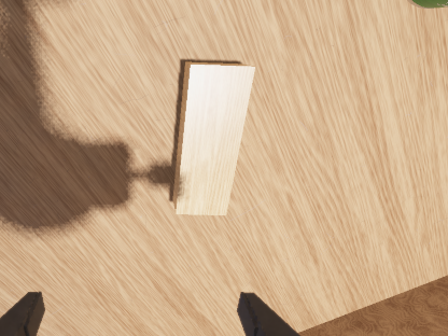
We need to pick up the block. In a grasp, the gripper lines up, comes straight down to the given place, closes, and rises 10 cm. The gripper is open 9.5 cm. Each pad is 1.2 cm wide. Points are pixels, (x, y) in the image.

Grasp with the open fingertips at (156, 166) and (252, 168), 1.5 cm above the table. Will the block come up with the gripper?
Yes.
